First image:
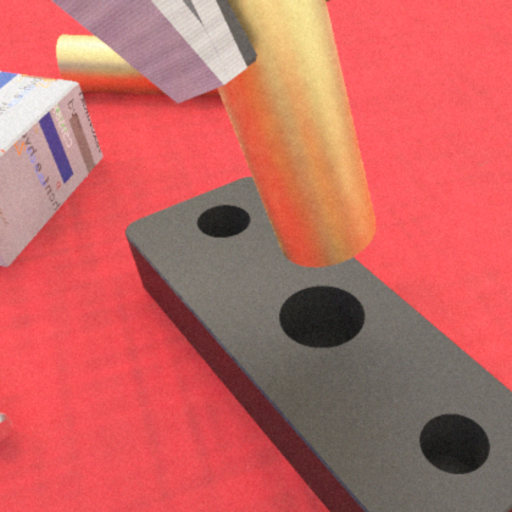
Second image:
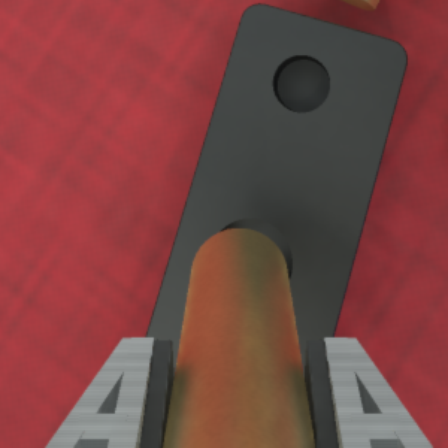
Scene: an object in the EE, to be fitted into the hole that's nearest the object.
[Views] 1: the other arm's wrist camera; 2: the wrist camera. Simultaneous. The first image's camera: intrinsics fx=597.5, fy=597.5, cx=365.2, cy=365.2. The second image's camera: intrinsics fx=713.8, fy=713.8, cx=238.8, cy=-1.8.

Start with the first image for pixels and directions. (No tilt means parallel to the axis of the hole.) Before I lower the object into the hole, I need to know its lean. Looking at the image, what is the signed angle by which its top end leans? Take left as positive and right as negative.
13°

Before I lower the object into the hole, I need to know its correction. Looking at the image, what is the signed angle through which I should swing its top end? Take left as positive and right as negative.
-13°

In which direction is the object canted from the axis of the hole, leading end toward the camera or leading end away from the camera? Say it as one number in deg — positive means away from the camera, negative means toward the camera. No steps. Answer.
-1

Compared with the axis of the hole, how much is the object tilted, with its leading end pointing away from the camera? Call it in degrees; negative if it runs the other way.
-1

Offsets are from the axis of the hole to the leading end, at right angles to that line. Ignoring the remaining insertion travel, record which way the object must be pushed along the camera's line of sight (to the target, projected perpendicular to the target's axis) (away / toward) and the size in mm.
Away, 2 mm
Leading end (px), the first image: (327, 233)
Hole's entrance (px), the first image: (322, 315)
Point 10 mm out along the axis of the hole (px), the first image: (321, 280)
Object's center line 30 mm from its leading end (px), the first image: (276, 65)
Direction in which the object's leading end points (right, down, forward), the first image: [0.20, 0.62, 0.76]
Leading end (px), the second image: (239, 275)
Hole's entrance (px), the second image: (250, 262)
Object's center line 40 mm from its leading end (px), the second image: (239, 410)
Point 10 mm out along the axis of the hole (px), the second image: (244, 272)
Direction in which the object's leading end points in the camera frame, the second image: [0.00, -0.04, 1.00]
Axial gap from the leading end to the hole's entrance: 0.023 m
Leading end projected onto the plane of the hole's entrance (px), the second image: (252, 251)
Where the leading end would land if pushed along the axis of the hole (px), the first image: (329, 321)

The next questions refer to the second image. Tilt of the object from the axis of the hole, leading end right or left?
Left

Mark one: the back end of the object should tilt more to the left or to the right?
left
